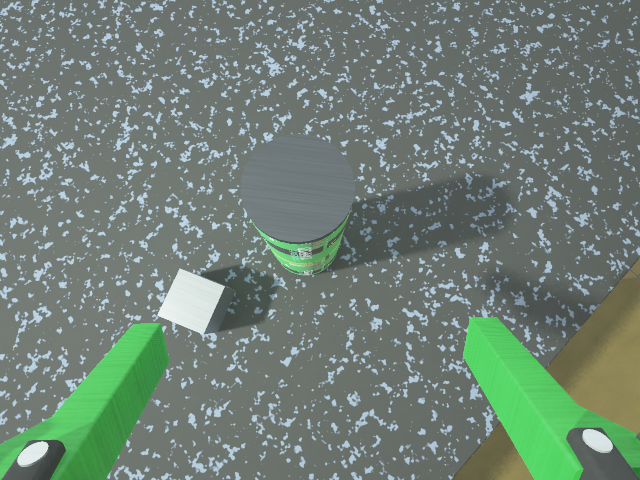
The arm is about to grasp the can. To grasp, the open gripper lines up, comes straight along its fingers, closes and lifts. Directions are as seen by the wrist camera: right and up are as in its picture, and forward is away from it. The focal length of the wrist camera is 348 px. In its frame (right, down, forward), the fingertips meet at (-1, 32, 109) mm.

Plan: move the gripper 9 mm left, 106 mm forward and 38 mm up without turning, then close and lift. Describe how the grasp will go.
It's held firmly, and lifts cleanly.

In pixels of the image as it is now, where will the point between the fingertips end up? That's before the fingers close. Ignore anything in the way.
(304, 229)

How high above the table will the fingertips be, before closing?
77 mm

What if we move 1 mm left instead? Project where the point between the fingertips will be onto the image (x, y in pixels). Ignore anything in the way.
(314, 340)

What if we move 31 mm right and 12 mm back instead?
(426, 352)
